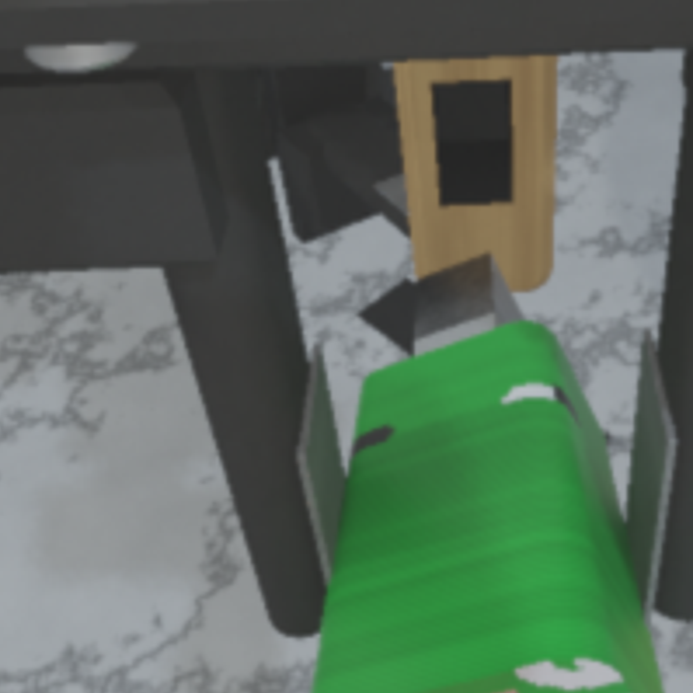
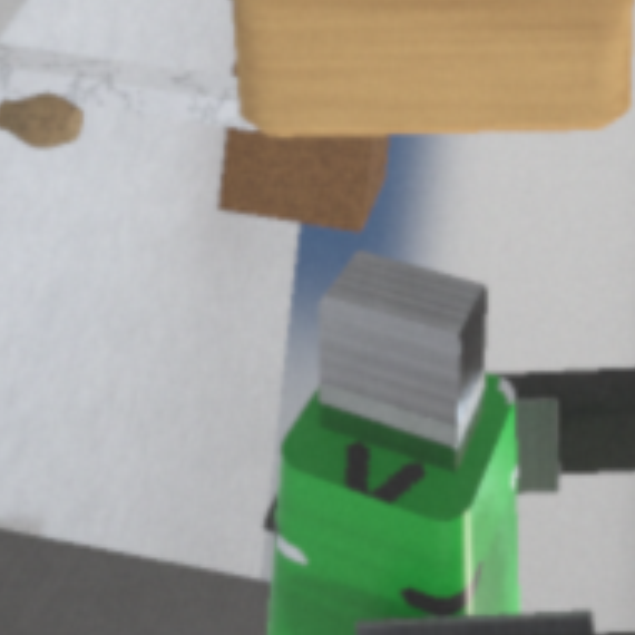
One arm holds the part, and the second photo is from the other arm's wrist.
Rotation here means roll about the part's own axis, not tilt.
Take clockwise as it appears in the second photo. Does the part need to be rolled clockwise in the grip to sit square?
No

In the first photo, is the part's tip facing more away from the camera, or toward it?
Away
